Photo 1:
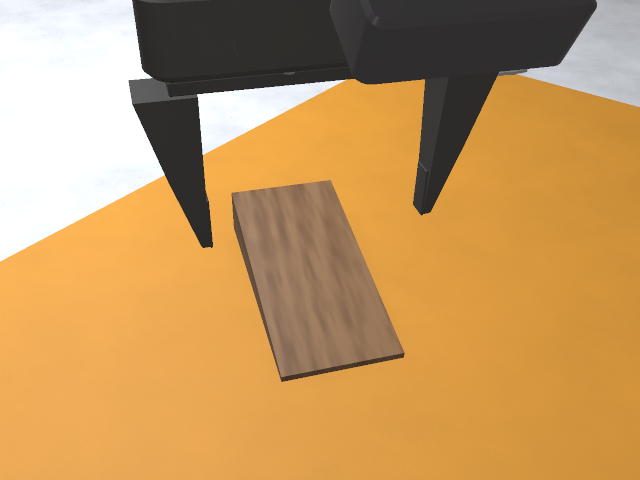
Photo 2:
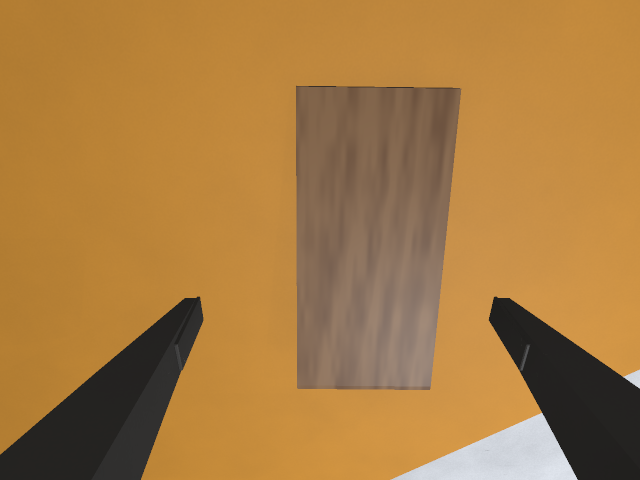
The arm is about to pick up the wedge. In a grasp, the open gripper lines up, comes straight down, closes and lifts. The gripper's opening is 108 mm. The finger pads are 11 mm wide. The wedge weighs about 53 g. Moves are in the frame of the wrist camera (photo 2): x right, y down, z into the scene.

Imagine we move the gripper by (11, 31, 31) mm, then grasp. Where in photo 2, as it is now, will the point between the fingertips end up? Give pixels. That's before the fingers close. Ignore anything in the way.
(366, 364)

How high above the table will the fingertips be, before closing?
10 mm

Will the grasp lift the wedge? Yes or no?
Yes

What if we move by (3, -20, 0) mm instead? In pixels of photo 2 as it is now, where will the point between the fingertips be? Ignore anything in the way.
(355, 253)

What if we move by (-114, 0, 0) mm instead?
(41, 308)

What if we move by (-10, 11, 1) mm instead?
(319, 336)
